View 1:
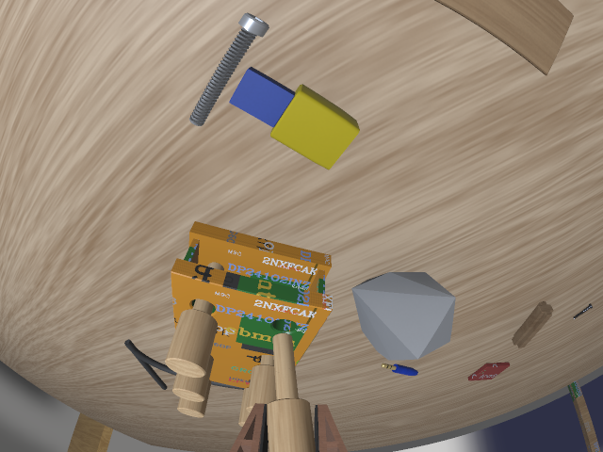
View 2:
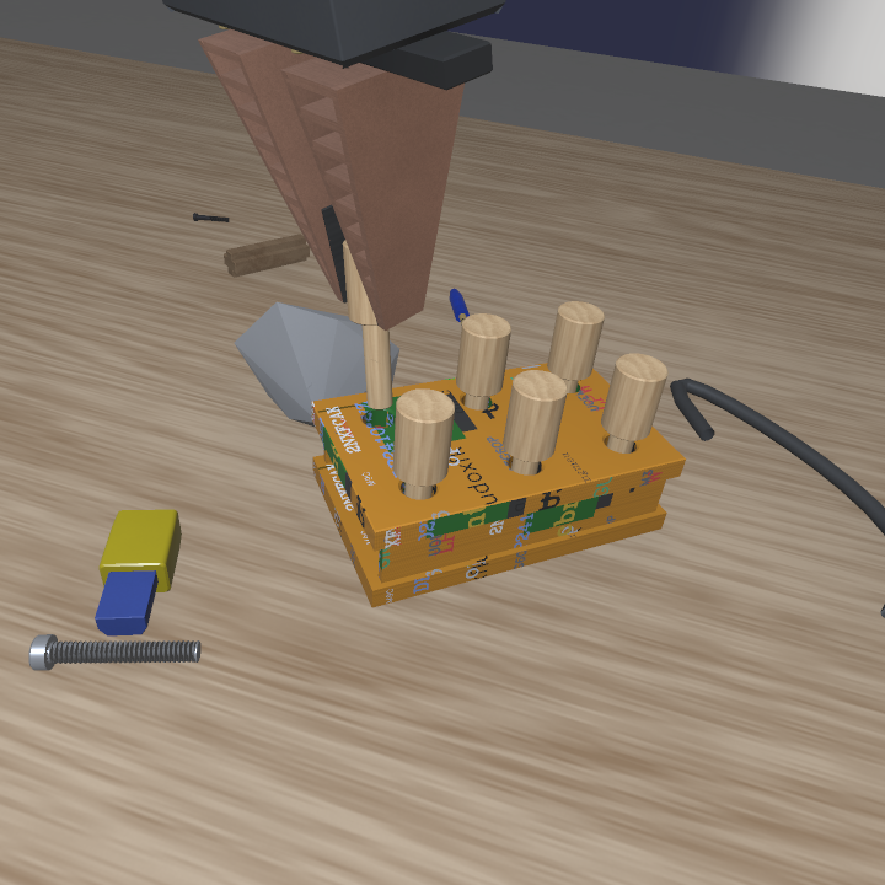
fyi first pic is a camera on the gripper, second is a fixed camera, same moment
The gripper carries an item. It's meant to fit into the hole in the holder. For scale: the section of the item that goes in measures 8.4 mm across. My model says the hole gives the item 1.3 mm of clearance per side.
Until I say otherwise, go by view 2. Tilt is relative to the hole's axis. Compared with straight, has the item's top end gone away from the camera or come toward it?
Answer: Away
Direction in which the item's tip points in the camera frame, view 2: [0.01, 0.86, 0.51]
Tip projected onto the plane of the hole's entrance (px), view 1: [283, 326]
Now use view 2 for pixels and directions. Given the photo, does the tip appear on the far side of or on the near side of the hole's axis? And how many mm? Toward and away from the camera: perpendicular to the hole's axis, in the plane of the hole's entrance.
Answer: 0 mm
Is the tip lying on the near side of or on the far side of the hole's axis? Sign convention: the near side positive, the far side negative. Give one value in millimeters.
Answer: 0
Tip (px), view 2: [380, 404]
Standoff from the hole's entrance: 5 mm
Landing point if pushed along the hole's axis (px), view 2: [379, 417]
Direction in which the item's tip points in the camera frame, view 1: [-0.11, -0.60, 0.79]
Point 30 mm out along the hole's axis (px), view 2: [381, 339]
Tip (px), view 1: [282, 337]
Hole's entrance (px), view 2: [378, 417]
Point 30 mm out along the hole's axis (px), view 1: [278, 389]
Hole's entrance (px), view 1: [284, 327]
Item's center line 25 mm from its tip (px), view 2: [376, 334]
